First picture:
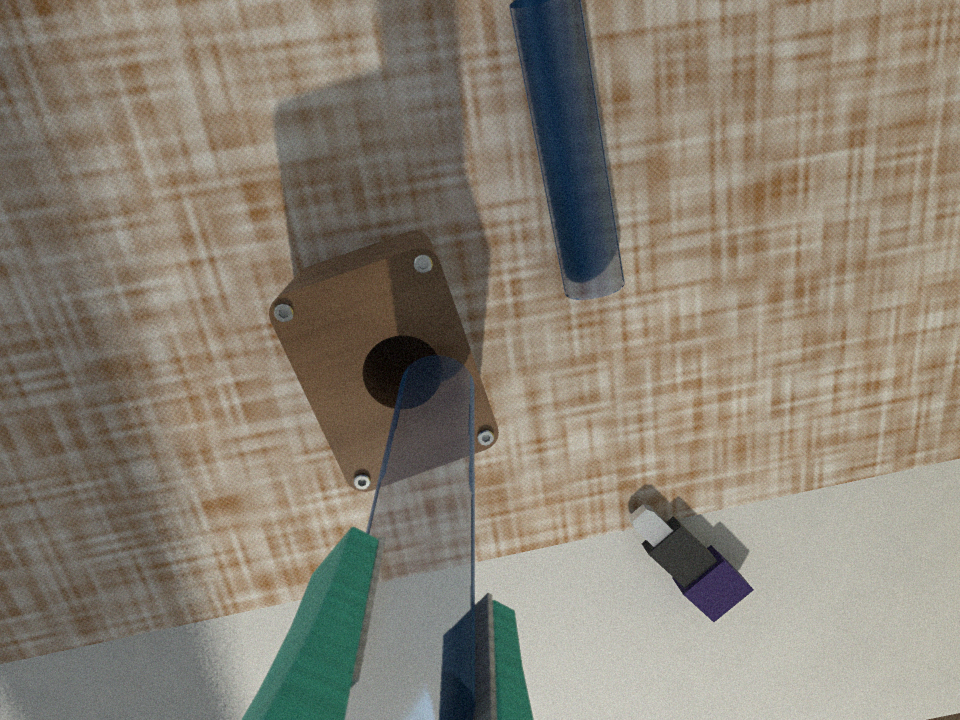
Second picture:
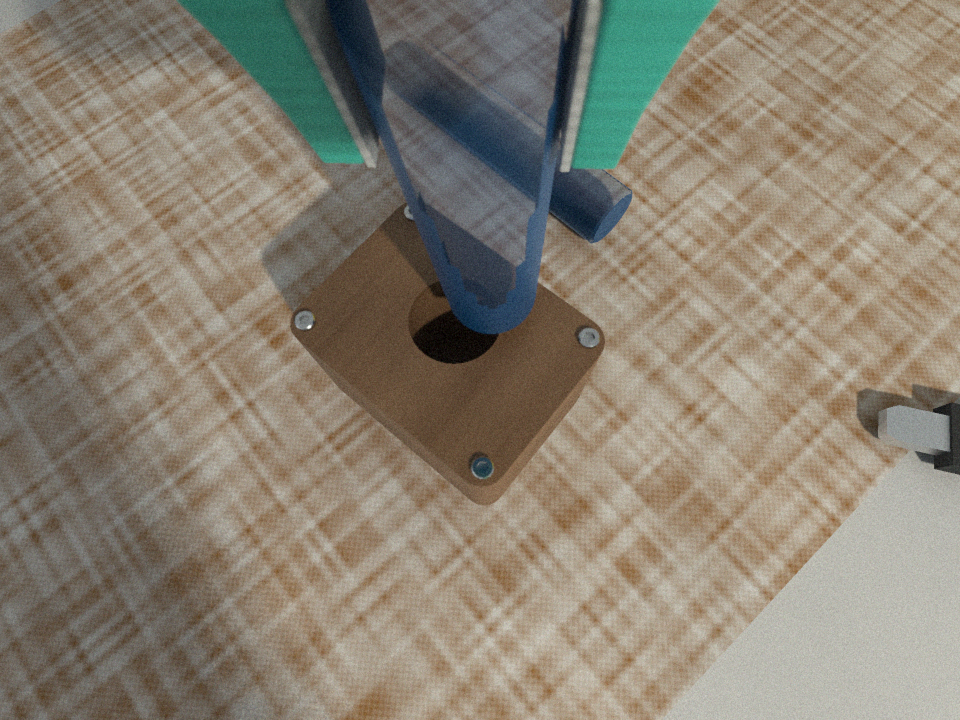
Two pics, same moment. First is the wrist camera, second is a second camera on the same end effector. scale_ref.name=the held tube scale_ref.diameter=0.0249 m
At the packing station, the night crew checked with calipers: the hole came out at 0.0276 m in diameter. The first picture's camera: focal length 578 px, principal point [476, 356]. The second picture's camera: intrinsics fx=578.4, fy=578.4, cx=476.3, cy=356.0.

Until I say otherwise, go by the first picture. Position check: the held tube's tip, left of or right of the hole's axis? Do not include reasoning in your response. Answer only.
right

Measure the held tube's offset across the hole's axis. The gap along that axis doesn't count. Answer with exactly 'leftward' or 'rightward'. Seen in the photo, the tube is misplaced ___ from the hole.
rightward

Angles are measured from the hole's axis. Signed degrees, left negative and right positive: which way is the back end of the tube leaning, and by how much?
-8°

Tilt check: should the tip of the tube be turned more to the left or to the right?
left

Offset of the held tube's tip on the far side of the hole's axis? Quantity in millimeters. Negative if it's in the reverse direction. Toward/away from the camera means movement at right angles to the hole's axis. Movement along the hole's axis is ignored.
3

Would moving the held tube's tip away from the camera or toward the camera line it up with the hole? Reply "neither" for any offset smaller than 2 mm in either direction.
toward

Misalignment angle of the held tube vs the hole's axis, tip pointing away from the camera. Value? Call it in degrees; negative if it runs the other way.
-7

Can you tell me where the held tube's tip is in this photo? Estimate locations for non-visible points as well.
[437, 386]

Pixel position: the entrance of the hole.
[402, 373]

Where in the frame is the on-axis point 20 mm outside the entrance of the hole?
[403, 395]

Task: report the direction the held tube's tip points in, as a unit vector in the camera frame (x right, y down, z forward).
[0.00, -0.44, 0.90]

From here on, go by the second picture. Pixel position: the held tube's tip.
[491, 291]

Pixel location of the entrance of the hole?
[454, 319]

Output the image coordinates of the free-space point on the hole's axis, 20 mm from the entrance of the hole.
[450, 289]

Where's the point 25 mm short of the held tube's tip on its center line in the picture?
[488, 262]

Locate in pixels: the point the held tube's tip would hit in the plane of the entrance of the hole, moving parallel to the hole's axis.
[491, 305]

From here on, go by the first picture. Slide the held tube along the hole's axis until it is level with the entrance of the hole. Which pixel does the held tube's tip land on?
[435, 377]

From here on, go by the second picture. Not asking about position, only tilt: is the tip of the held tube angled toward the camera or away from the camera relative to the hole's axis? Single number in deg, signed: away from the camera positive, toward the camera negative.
10
